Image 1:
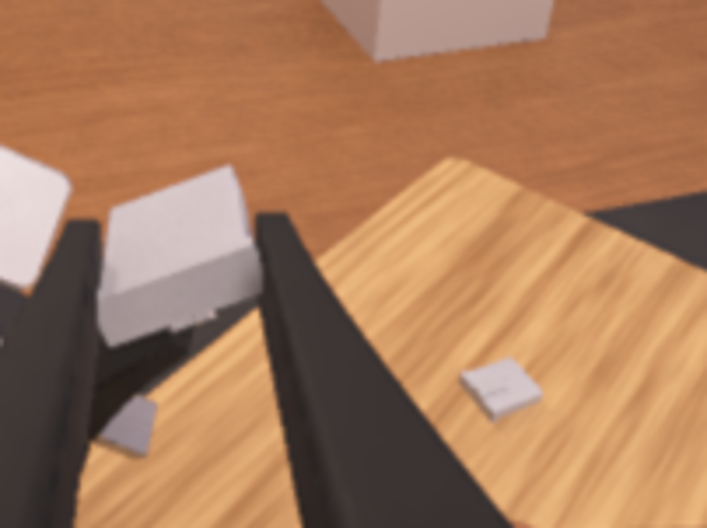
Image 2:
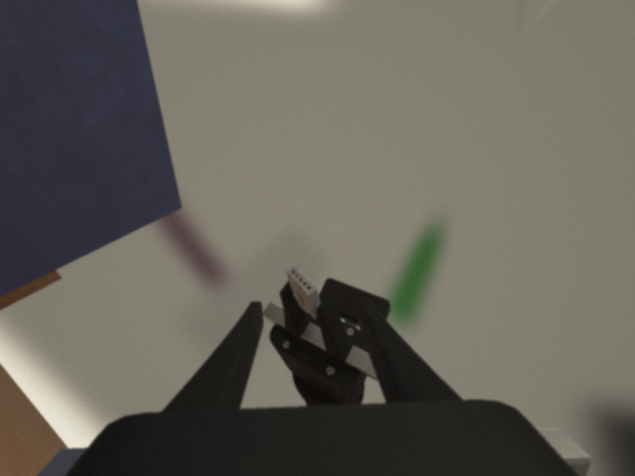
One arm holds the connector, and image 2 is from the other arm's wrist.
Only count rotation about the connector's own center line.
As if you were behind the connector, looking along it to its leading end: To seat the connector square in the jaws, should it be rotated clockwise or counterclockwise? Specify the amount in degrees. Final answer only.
Clockwise, 19.8°

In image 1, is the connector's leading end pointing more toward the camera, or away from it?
Away
